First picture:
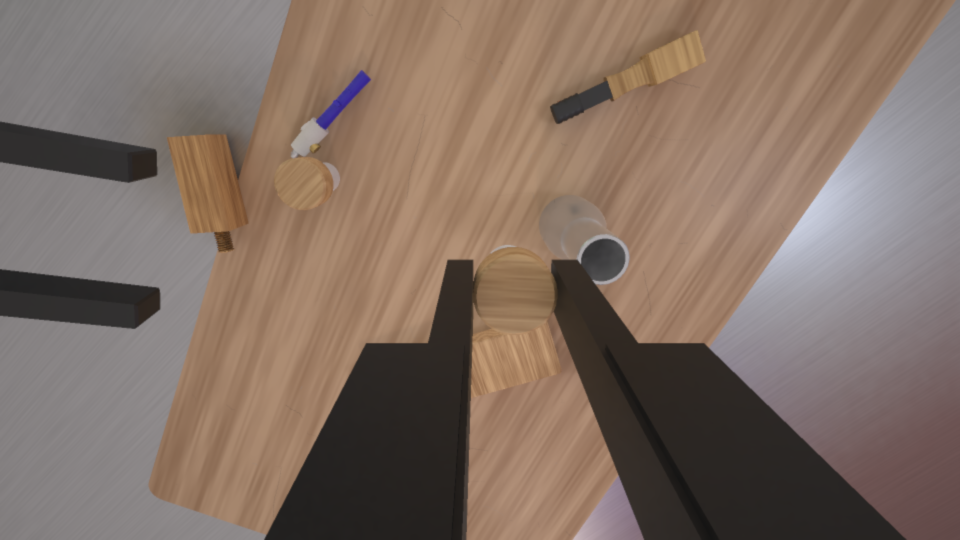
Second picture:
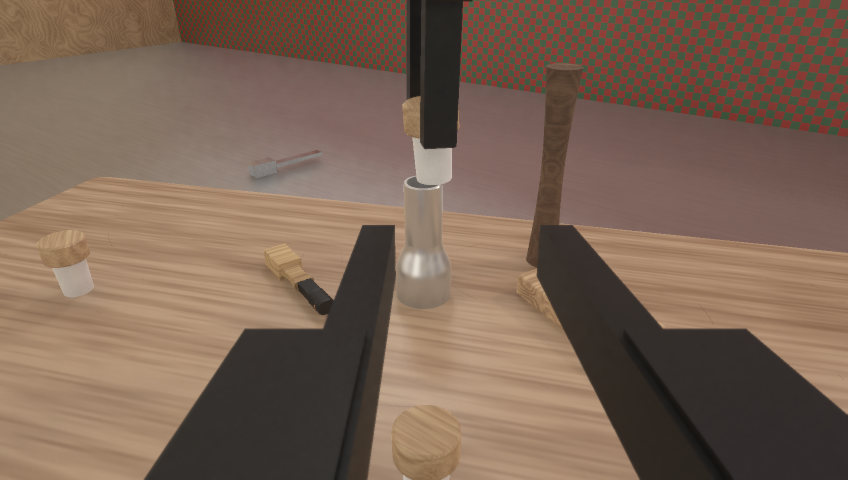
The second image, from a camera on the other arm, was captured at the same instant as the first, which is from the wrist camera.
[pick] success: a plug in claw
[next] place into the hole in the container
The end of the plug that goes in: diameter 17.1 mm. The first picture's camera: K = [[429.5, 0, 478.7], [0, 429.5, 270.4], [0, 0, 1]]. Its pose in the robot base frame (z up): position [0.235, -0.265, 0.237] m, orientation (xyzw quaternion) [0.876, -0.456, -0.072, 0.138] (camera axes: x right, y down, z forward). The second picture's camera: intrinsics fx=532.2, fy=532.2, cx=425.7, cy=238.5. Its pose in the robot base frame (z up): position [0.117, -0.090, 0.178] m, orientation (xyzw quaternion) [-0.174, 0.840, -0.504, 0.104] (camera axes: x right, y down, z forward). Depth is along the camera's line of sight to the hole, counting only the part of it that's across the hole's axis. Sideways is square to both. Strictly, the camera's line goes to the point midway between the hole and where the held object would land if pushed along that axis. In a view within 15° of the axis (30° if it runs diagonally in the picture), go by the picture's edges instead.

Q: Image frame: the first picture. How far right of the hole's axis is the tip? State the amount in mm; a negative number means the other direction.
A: -31.9

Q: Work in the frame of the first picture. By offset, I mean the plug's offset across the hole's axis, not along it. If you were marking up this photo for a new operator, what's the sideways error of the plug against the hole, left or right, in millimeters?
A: Left, 31.9 mm

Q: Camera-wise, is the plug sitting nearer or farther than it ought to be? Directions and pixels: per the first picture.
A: nearer

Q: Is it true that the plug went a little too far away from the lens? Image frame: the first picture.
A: No

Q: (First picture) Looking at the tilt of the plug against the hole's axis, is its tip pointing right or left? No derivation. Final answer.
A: left

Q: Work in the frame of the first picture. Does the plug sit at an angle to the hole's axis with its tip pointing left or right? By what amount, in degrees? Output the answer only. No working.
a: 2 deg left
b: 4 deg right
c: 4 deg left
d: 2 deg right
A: a

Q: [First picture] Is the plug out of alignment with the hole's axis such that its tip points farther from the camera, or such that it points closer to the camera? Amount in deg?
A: farther, 3 deg

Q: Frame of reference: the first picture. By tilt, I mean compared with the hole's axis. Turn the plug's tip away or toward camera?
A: toward
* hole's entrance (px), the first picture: (603, 260)
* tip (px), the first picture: (507, 266)
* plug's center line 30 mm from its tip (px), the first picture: (514, 291)
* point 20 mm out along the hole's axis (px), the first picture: (618, 276)
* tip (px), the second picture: (434, 178)
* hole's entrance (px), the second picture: (423, 182)
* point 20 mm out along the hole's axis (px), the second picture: (423, 146)
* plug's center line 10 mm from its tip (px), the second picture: (433, 157)
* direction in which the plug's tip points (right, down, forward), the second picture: [0.06, 0.88, 0.48]
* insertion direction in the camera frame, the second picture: [0.00, 0.88, 0.47]
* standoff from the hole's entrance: 17.7 mm
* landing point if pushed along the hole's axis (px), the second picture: (434, 213)
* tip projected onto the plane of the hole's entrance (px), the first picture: (504, 253)

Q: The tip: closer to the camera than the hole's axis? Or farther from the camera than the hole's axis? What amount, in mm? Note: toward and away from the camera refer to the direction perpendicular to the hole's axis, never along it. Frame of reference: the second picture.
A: closer, 39.3 mm
